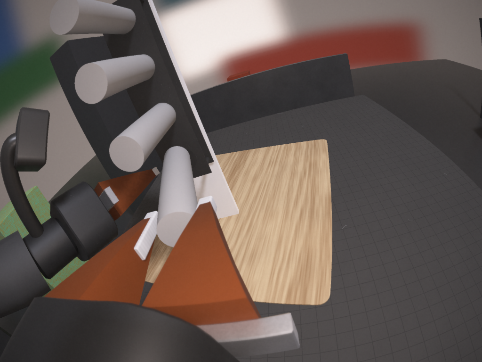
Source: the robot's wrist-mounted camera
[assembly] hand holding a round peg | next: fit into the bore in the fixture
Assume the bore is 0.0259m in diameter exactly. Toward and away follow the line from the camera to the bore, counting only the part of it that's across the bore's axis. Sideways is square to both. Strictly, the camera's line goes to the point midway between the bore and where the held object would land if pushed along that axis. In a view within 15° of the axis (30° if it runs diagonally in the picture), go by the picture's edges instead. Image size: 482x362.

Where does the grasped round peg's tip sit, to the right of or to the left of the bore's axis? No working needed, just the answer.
Left

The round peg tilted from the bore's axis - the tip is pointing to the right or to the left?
Left

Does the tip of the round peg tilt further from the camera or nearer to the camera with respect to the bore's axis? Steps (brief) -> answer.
Tip at (177, 158)
50 mm back along its center line: (177, 182)
If it were straight, that would be at (162, 188)
The difference has a component of 10.1 px nearer to the camera
At about 1.04 px/mm, that's 10.1 / 1.04 = 9.7 mm
Its tail end leans asin(9.7 / 50) = 11° that way, so its tip points further from the camera
=> Further

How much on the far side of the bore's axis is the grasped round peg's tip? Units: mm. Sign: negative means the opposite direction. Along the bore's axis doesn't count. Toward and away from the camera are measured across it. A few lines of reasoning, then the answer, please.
Tip at (177, 158), bore at (184, 160)
Gap along the axis ≈ 14.2 mm
Pushed straight in, it lands at (180, 152)
Its miss has a component of 5.3 px nearer to the camera
Scale that way ≈ 0.86 px/mm
Offset = 5.3 / 0.86 = 6.2 mm
=> -6.2
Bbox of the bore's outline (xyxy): [172, 148, 196, 171]
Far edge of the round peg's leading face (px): (172, 170)
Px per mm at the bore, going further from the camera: 0.8
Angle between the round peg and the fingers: 16°
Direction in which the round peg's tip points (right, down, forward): [-0.26, -0.45, 0.86]
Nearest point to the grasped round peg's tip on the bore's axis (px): (181, 166)
